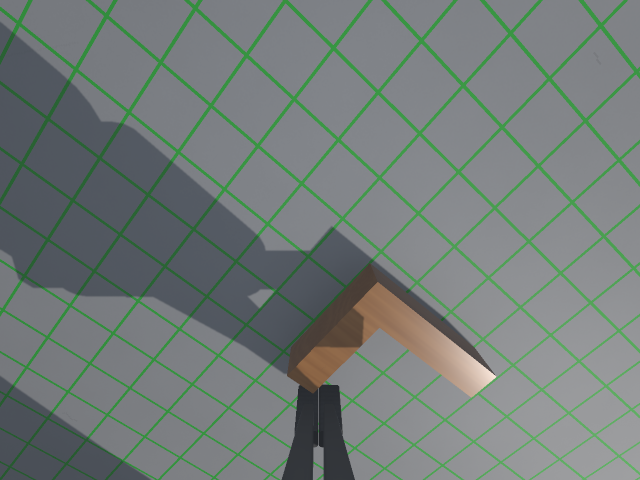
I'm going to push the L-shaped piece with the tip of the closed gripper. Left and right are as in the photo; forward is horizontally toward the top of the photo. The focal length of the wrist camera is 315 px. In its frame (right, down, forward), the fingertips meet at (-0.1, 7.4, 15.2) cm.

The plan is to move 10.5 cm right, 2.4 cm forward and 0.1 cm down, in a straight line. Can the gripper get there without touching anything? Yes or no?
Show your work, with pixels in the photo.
Path of the gripper's tip: (318, 392) to (544, 348)
Height above the table: 0.9 cm to 0.8 cm
After 4.9 cm, a finger hits the L-shaped piece at (449, 380).
Answer: No
